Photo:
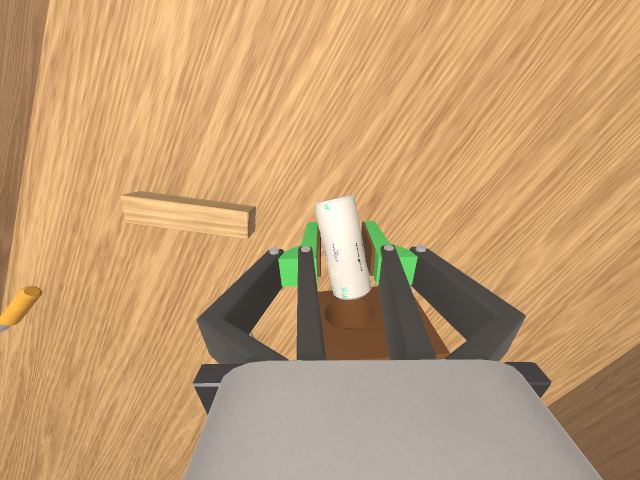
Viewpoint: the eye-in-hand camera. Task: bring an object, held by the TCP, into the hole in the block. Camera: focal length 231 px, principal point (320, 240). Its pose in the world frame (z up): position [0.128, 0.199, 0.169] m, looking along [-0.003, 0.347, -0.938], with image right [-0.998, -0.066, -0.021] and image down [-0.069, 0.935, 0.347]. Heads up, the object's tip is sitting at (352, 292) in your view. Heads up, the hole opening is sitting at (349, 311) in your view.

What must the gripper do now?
Swing the object's rear end 7° to the right and 9° nearer to the camera, pivoting on its leading end. Shift the object 3.2 mm to the left and 9.1 mm nearer to the camera. Then slide it straight in.
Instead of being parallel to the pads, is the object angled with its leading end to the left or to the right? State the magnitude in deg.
Right, 11°
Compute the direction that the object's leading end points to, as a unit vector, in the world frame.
[-0.28, 0.95, 0.16]
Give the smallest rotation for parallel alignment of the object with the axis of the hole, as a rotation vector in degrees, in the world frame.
[-9, -2, -6]
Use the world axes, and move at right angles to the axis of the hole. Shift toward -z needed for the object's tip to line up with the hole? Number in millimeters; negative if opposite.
-8.9
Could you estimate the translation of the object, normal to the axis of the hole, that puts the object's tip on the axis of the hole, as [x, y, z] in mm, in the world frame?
[3.6, 0.7, 8.9]
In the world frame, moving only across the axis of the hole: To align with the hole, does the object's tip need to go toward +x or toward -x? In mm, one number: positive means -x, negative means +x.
-3.6
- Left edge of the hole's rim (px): (324, 312)
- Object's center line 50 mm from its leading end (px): (336, 213)
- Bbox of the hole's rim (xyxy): [324, 297, 374, 329]
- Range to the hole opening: 14.6 cm
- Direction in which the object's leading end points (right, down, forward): [0.21, 0.96, 0.18]
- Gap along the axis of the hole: 7.6 mm
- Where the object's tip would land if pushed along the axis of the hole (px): (353, 302)
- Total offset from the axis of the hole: 9.6 mm
